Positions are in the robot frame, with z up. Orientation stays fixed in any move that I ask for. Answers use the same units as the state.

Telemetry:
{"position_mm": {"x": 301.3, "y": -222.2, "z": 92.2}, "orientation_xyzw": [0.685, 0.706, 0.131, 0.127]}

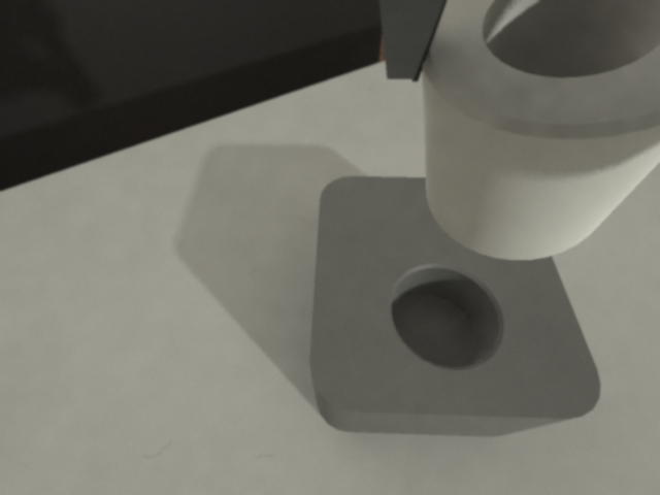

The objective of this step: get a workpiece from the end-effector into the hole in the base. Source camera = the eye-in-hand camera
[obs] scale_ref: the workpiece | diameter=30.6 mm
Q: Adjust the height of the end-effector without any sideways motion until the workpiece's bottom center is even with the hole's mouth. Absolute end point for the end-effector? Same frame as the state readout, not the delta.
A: {"x": 301.3, "y": -222.2, "z": 45.6}
